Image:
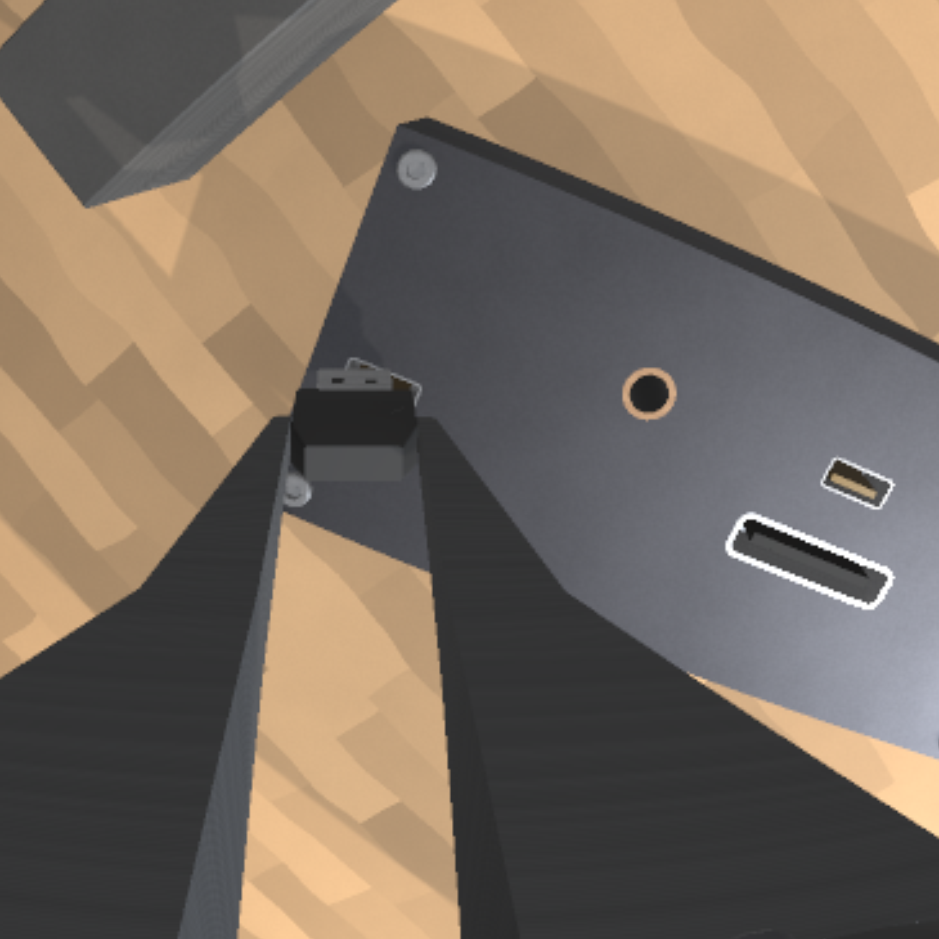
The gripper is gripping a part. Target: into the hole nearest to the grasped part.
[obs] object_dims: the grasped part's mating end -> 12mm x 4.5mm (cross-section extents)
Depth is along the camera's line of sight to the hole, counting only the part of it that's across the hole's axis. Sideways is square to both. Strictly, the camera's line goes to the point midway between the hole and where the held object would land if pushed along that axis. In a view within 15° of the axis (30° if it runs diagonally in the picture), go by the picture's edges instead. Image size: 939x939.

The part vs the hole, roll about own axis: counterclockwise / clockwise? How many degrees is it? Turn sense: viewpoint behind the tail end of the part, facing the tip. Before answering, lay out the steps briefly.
Across its tip, its midline runs from (318, 380) to (390, 381)
Matched to the hole, that would run from (320, 369) to (388, 392)
So it's rolled about 19° counterclockwise
Final answer: counterclockwise, 19°
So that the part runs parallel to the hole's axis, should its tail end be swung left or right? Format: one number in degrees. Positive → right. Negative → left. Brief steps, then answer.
Tip at (354, 381)
30 mm back along its center line: (353, 460)
If it were straight, that would be at (313, 444)
The difference has a component of 42.5 px right
At about 7.26 px/mm, that's 42.5 / 7.26 = 5.9 mm
Its tail end leans asin(5.9 / 30) = 11° that way, so its tip points left
Final answer: -11
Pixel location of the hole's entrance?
(380, 385)
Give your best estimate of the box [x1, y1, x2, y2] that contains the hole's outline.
[341, 358, 420, 412]
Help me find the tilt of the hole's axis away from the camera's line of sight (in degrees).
20°
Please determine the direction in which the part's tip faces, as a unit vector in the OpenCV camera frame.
[0.01, -0.33, 0.94]
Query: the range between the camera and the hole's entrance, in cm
16.4 cm
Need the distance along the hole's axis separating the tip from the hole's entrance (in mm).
3.1 mm
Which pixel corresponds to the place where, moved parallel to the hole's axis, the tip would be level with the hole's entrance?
(357, 375)
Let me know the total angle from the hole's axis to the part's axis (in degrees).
11°
